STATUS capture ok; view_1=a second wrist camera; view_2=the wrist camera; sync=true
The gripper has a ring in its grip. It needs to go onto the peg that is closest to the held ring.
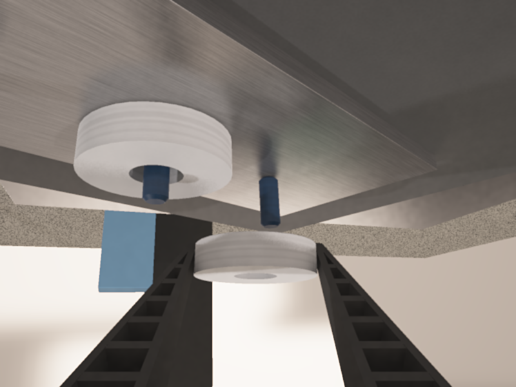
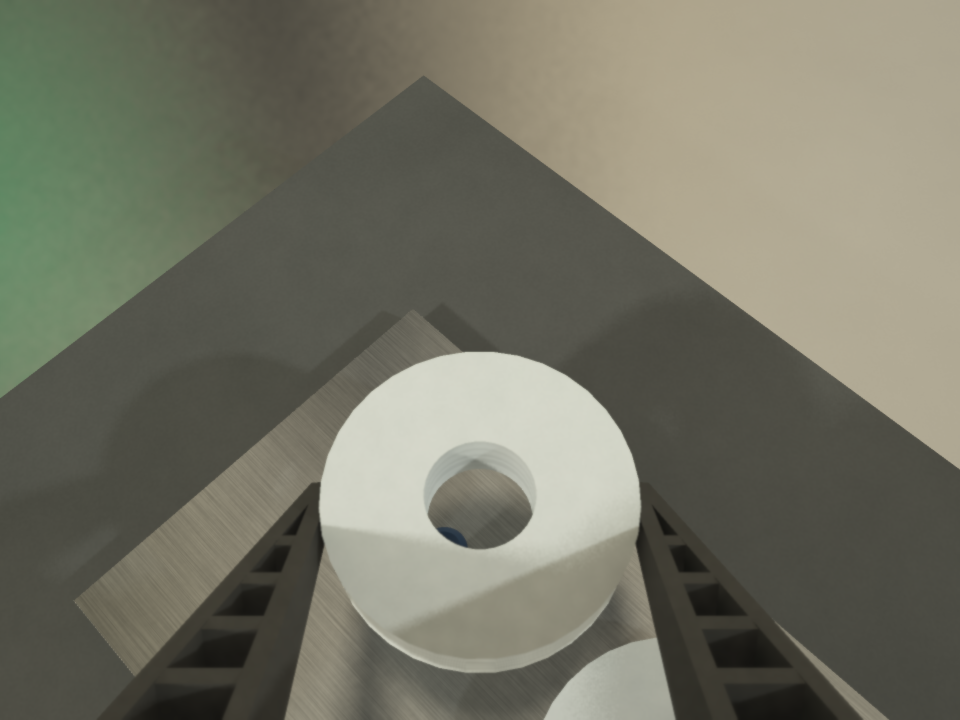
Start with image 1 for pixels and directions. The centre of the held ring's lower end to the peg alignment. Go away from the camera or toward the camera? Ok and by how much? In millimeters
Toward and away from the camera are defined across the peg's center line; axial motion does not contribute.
Toward, 3 mm
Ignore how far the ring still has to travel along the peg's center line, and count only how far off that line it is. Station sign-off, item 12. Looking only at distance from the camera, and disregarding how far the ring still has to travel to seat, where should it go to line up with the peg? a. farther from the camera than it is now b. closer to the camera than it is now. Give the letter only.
b
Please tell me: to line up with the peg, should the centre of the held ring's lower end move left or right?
Right
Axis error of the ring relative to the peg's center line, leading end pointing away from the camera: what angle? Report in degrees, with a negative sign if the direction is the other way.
1
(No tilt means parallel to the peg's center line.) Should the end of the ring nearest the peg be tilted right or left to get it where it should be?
left
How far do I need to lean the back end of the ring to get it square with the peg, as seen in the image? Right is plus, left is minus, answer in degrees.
2°
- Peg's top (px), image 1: [270, 226]
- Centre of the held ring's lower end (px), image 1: [255, 246]
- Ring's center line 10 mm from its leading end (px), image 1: [255, 269]
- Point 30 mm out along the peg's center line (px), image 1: [274, 298]
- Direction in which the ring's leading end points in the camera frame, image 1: [0.00, -0.94, 0.35]
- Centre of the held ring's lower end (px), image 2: [479, 518]
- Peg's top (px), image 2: [443, 548]
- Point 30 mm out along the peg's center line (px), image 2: [428, 488]
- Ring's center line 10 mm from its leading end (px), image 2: [479, 499]
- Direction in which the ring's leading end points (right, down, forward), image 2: [0.00, 0.45, 0.89]
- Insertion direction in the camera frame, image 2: [0.04, 0.47, 0.88]
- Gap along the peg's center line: 8 mm
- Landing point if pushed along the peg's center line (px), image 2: [481, 532]
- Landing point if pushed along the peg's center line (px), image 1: [254, 228]
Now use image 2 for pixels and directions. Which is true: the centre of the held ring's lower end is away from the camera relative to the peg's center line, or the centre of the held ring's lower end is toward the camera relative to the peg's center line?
Away
